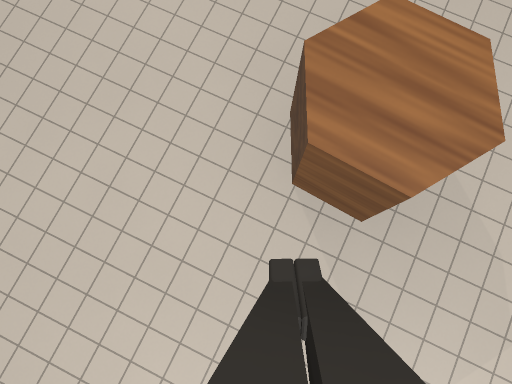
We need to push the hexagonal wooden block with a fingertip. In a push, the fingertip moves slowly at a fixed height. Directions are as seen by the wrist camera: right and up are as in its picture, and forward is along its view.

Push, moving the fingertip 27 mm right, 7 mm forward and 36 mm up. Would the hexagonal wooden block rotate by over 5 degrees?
Yes.

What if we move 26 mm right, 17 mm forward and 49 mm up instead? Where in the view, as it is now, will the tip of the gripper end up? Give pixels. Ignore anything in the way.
[365, 111]
